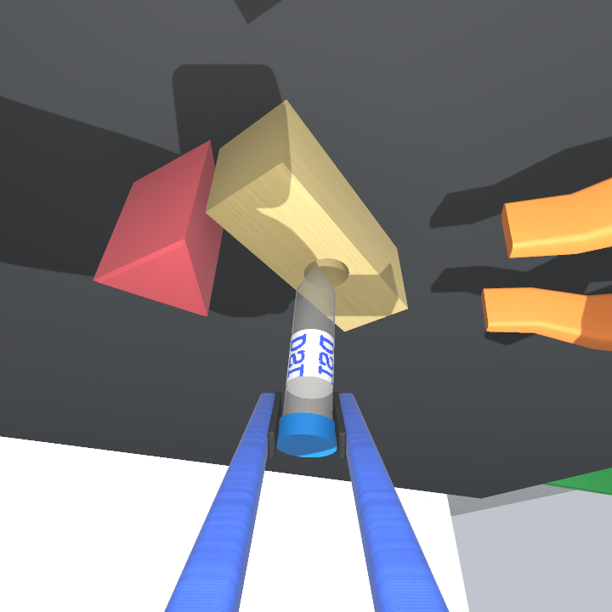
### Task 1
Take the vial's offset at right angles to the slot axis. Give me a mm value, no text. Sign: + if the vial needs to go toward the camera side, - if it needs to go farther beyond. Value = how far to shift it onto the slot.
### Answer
-4
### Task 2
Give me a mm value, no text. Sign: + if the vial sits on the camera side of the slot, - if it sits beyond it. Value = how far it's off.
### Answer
4
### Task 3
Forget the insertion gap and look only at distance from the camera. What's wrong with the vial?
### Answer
Too close to the camera.
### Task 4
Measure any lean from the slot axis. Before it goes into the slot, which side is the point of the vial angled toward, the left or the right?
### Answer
It's angled toward the right.
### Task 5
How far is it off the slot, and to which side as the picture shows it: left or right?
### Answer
3 mm to the left
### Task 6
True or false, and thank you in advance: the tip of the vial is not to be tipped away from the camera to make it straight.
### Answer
True
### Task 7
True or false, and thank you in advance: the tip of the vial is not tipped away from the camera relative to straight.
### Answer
False
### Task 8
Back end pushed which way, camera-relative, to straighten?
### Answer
Away from the camera.
